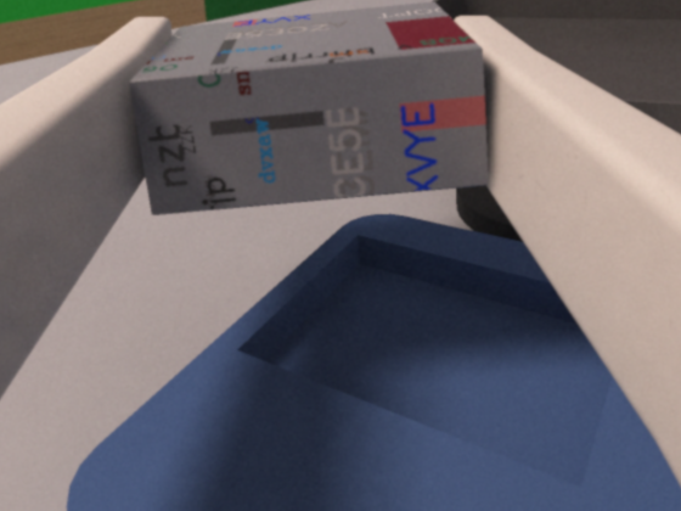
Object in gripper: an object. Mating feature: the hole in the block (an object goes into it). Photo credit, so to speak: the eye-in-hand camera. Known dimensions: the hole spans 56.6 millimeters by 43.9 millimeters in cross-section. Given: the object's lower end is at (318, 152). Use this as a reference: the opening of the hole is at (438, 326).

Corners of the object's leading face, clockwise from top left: (194, 128), (441, 105), (488, 186), (151, 216)
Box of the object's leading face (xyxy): [151, 105, 488, 216]
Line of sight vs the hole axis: 54°
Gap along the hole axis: 32 mm
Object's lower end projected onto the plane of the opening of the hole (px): (329, 315)
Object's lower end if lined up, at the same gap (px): (434, 157)
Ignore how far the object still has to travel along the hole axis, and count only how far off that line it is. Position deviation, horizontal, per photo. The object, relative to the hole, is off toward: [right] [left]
Left
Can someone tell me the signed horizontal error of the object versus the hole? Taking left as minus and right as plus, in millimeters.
-20 mm
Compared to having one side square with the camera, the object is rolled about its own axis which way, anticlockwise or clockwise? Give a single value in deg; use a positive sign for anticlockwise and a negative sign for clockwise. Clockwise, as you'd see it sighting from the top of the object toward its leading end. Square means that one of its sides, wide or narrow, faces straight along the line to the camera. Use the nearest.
-2
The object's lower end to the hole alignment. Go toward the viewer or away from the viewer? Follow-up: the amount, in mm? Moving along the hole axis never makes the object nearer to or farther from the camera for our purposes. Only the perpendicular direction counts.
Toward, 4 mm
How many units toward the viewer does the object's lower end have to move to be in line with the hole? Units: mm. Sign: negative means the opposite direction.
+4
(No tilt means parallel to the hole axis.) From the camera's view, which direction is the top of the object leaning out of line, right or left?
Left
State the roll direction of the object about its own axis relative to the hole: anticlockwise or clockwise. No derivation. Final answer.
Anticlockwise
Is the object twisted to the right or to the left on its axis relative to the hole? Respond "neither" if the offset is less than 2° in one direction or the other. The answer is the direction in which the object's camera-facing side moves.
Right
